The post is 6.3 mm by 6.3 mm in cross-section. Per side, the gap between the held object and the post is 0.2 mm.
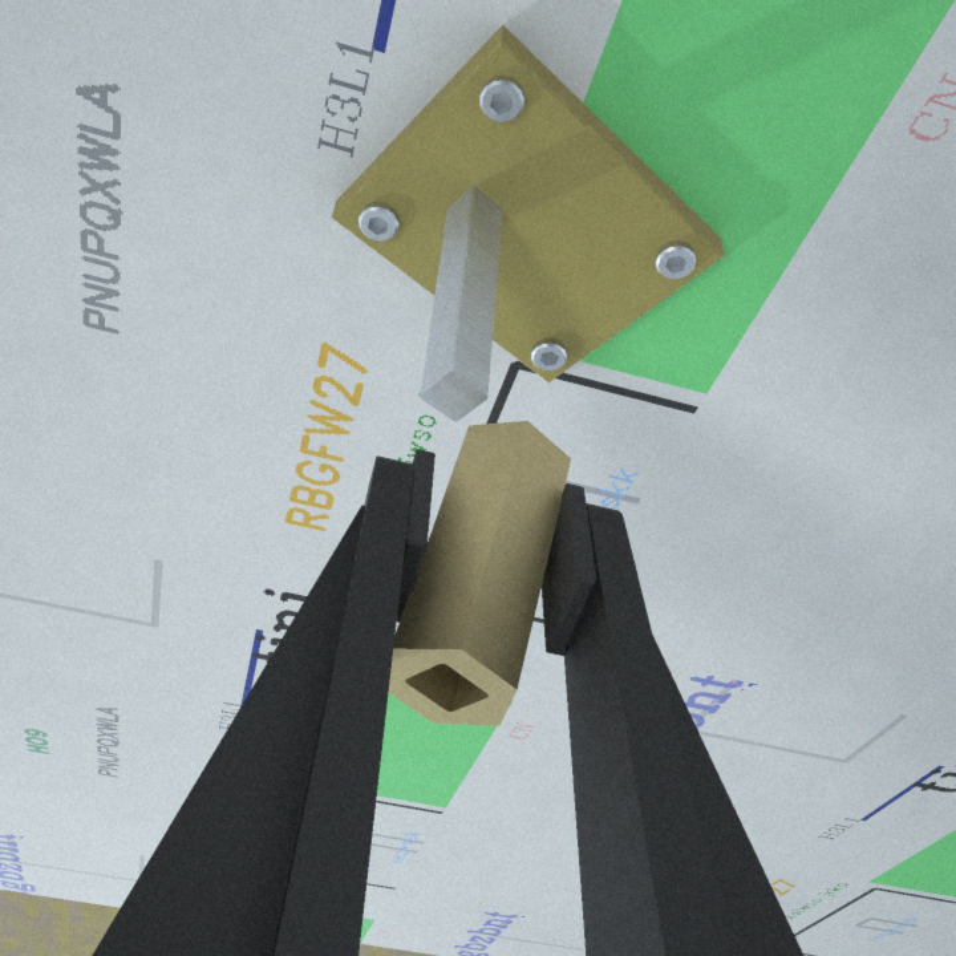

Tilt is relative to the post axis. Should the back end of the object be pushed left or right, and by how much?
Right, 10°
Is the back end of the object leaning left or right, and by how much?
Left, 10°
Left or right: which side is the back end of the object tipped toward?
Left
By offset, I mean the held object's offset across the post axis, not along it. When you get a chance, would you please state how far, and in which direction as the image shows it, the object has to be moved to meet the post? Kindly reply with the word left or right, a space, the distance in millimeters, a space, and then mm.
left 8.2 mm
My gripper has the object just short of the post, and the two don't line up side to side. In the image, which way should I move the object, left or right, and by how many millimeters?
Left, 8.2 mm
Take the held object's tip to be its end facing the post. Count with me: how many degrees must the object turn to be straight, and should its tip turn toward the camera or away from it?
2 degrees, toward the camera.
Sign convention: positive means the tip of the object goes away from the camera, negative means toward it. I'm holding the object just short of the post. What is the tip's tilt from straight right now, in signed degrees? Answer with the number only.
2
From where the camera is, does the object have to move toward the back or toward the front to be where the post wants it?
front
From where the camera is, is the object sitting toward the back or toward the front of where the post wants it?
back
